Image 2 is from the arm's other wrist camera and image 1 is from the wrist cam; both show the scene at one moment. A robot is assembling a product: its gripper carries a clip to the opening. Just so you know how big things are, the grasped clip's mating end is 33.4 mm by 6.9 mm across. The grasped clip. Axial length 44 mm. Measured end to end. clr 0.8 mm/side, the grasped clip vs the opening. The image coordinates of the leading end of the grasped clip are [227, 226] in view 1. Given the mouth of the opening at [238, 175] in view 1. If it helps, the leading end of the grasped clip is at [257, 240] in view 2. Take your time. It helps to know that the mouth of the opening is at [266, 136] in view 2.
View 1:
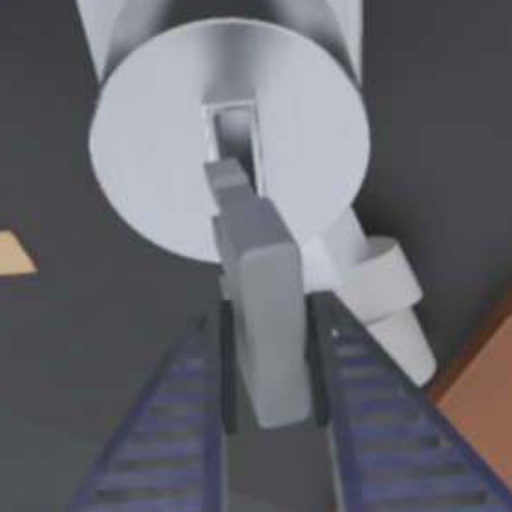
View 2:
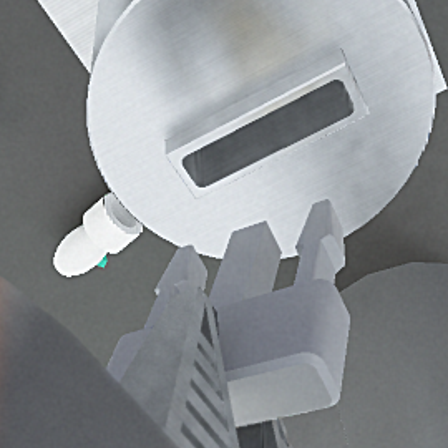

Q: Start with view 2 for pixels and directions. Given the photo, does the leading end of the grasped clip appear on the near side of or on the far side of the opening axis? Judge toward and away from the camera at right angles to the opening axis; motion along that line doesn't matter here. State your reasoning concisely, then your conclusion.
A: View 2: leading end at [257, 240], opening at [266, 136]
View 1: leading end at [227, 226], opening at [238, 175]
Let g be the gap along the axis, d the offset away from view 2's camera, and s the offset to the right in view 2
s ≈ -4.5 mm
In view 2 it looks 17.3 mm out along the axis: 0.53 g + 0.85 d + 0.02 s = 17.3
In view 1 it looks 10.4 mm out along the axis: 0.57 g - 0.22 d + 0.79 s = 10.4
Solving: g = 26.1 mm, d = 4.2 mm
Answer: Far side
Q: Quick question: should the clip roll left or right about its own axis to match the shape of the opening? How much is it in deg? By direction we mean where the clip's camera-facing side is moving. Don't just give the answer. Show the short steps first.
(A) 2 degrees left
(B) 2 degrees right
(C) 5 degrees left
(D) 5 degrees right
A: Across its leading end, its midline runs from [184, 263] to [336, 215]
Matched to the opening, that would run from [186, 265] to [335, 213]
So it's rolled about 2° right
Answer: A
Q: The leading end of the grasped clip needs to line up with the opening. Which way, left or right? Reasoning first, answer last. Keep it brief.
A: Leading end at [257, 240], opening at [266, 136]
Gap along the axis ≈ 26.3 mm
Pushed straight in, it lands at [246, 158]
Its miss has a component of 22.7 px left
Scale that way ≈ 5.09 px/mm
Offset = 22.7 / 5.09 = 4.5 mm
Answer: Right
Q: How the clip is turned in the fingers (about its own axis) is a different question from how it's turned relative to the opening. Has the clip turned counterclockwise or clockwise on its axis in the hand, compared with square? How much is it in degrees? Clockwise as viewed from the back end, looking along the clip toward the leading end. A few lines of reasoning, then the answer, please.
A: Across its leading end, its midline runs from [184, 263] to [336, 215]
Square in the fingers, that would run from [184, 262] to [337, 216]
So it's rolled about 1° counterclockwise
Answer: Counterclockwise, 1 degree
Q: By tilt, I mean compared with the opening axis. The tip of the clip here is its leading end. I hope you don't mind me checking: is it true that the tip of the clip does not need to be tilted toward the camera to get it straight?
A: No
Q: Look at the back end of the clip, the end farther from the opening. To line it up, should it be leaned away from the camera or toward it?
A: Away
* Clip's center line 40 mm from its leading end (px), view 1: [273, 332]
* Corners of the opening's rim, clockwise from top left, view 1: [211, 113], [248, 109], [262, 229], [230, 232]
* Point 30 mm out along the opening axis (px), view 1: [242, 256]
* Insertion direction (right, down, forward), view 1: [-0.06, -0.73, 0.68]
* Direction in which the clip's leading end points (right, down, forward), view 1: [-0.25, -0.57, 0.78]
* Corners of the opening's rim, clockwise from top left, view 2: [178, 159], [340, 76], [357, 112], [199, 190]
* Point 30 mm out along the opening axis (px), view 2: [282, 230]
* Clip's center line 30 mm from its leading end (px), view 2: [225, 346]
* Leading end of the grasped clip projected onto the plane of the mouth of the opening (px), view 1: [226, 157]
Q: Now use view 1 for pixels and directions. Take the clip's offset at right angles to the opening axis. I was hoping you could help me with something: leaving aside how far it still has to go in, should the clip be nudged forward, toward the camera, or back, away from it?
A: back
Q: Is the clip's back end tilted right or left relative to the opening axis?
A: Right
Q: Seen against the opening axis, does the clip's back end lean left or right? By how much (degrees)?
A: Right, 11 degrees
